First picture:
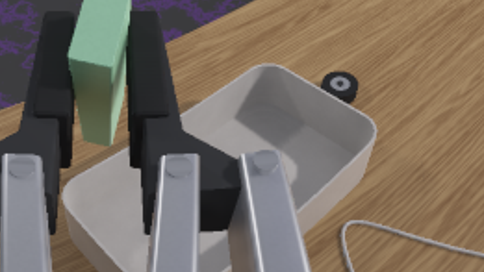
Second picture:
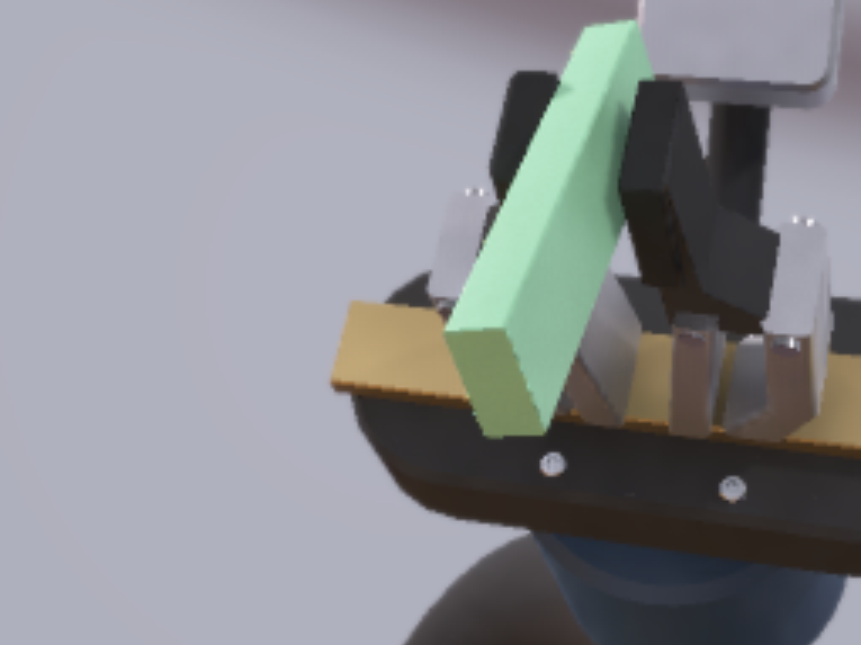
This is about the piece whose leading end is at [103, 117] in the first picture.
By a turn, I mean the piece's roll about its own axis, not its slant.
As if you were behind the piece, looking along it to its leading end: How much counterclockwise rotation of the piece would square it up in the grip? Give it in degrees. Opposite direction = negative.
13.4
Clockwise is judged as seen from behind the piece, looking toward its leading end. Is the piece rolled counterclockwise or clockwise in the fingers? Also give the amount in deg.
13.4 degrees clockwise
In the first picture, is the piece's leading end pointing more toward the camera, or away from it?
Away
